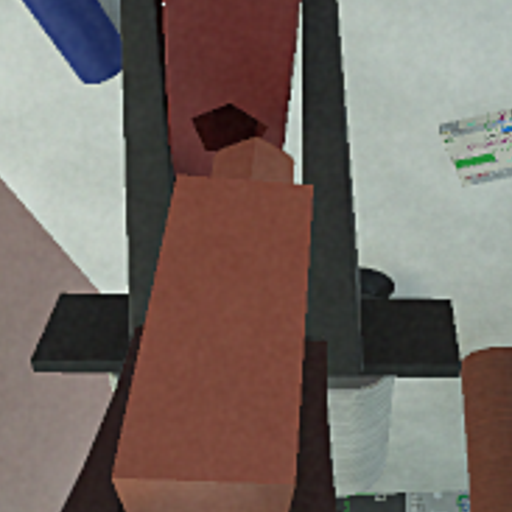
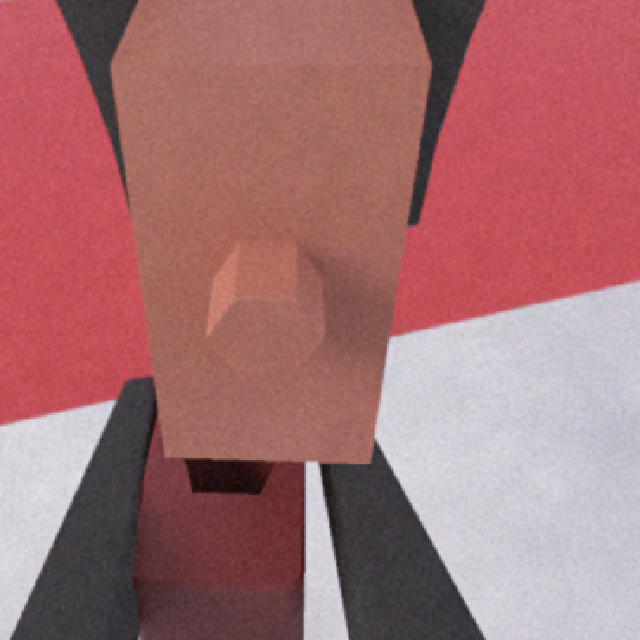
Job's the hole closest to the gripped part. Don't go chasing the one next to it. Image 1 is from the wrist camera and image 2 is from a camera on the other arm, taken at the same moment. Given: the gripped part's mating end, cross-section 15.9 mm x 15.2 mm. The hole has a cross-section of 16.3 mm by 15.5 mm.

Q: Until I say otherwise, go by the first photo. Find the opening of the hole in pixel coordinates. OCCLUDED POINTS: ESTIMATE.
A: [229, 131]
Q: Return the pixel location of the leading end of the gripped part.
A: [255, 159]
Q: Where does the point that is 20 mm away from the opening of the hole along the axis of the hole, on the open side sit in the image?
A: [212, 208]
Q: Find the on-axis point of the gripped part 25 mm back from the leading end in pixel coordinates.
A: [240, 272]
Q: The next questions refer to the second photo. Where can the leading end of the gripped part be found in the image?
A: [271, 424]
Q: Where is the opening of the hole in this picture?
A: [230, 458]
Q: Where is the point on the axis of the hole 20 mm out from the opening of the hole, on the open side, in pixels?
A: [222, 359]
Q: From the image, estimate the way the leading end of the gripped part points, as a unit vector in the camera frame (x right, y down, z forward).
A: [0.02, 0.72, 0.69]
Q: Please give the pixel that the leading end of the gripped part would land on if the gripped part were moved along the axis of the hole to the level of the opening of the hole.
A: [271, 457]
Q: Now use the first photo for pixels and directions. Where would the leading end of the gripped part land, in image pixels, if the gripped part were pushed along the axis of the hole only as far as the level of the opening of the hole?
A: [259, 133]
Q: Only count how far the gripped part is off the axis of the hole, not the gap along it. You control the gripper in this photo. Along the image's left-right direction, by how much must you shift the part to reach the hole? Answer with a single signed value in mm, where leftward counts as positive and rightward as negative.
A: +6.4 mm
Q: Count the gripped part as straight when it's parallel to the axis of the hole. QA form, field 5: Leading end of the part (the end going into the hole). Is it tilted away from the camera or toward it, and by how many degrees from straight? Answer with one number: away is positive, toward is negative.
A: -4°
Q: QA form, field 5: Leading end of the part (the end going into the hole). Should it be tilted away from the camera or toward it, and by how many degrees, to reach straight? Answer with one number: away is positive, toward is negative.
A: 4°
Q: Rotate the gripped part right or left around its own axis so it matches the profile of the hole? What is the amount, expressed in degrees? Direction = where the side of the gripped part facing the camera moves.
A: 1° right
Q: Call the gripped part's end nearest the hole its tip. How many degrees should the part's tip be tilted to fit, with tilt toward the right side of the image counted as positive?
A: 2°
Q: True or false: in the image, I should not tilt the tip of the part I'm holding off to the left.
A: True
